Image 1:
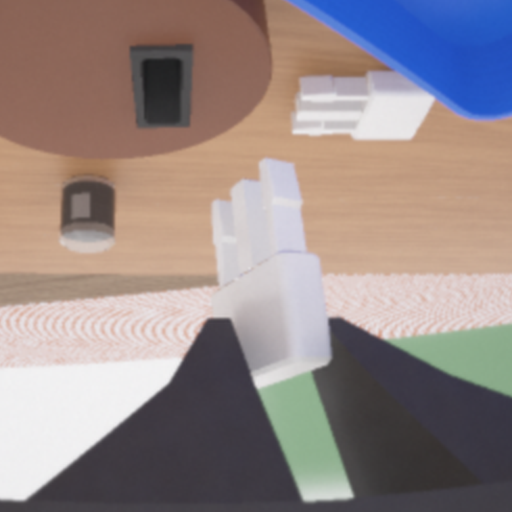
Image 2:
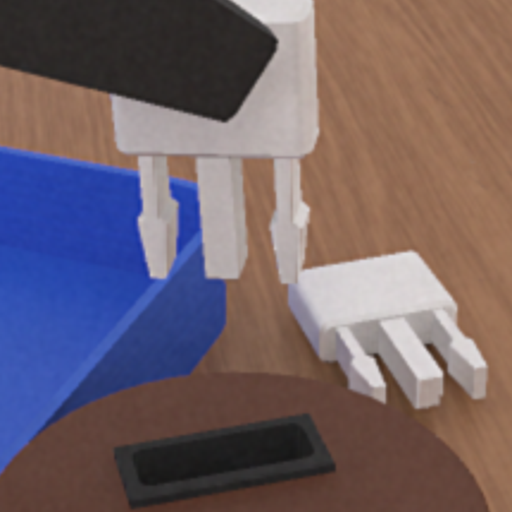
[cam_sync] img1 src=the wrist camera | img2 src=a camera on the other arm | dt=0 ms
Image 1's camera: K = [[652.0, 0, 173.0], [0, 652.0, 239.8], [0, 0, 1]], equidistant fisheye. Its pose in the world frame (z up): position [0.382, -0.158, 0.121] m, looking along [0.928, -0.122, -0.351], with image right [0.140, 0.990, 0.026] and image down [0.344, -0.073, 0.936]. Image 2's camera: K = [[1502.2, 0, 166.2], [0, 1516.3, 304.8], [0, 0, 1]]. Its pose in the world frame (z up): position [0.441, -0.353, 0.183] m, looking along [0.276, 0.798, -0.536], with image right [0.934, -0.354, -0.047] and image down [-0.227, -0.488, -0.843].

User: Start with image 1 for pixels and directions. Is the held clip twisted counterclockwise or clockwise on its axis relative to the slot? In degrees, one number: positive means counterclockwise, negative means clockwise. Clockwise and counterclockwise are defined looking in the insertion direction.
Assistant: -26
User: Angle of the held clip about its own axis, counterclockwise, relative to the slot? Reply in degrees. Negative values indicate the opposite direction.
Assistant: -26
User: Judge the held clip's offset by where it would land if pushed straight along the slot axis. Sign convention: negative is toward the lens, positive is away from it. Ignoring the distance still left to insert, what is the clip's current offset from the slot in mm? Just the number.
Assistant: 8
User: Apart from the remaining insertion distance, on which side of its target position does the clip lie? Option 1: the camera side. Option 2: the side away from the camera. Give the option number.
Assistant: 2
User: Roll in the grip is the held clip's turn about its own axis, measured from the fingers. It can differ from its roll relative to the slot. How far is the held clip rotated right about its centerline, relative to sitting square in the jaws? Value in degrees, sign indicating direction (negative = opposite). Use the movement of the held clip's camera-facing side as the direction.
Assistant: 26
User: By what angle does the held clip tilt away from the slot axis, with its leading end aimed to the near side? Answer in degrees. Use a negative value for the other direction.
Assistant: -2
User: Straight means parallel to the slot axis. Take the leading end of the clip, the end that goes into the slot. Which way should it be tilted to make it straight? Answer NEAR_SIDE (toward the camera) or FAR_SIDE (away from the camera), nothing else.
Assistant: NEAR_SIDE
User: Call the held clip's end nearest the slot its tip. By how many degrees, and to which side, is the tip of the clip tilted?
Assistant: 2° to the left
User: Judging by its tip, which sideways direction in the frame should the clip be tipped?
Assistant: Right
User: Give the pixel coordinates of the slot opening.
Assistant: (162, 93)
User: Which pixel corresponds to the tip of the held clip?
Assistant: (250, 185)
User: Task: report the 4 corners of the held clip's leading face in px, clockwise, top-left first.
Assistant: (210, 204), (265, 157), (294, 164), (238, 208)
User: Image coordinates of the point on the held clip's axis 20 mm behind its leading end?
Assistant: (260, 265)
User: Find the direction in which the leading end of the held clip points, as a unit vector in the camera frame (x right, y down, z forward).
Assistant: [-0.06, -0.92, 0.38]
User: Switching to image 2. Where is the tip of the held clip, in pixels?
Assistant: (227, 268)
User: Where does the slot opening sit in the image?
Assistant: (222, 453)
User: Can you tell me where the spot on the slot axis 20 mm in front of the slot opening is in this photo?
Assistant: (219, 348)
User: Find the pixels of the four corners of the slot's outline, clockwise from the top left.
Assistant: (129, 451), (300, 421), (317, 455), (141, 487)
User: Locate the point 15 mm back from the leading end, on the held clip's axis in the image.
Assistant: (220, 185)
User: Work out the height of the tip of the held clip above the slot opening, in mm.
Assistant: 21
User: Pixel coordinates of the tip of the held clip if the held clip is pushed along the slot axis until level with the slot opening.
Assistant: (230, 377)
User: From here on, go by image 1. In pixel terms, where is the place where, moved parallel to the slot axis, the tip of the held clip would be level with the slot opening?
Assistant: (243, 106)
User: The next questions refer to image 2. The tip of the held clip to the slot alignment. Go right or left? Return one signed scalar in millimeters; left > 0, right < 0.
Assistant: 2
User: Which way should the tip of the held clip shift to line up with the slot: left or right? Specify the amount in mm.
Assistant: 2 mm left
